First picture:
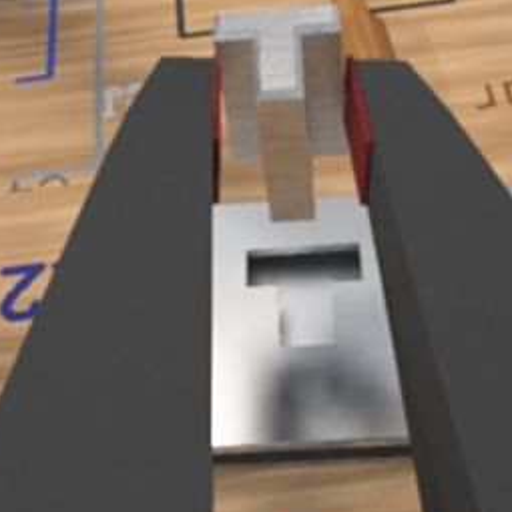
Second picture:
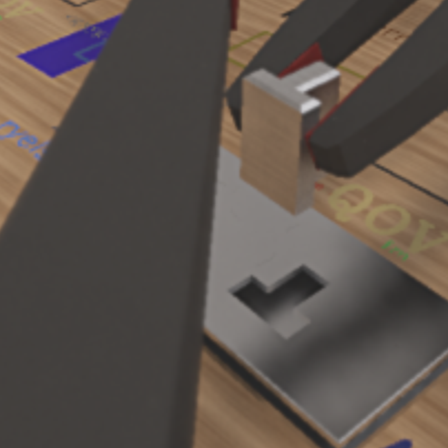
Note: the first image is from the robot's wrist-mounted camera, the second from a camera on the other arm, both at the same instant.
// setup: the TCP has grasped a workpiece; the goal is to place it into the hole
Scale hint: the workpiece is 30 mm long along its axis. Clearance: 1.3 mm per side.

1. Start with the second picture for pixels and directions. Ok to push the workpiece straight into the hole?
Yes. It's lined up and straight, so guide it straight in.
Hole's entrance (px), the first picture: (304, 294)
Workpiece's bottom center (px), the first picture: (291, 179)
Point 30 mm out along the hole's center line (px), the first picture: (293, 190)
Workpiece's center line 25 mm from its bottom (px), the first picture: (279, 71)
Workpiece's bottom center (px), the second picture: (295, 184)
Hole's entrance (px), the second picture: (287, 293)
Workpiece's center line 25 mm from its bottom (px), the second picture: (300, 95)
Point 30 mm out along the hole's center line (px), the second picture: (293, 196)
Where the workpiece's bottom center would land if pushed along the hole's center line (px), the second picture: (288, 292)
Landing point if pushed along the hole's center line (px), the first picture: (304, 296)

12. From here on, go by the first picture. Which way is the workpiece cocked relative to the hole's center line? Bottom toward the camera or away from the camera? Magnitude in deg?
0°
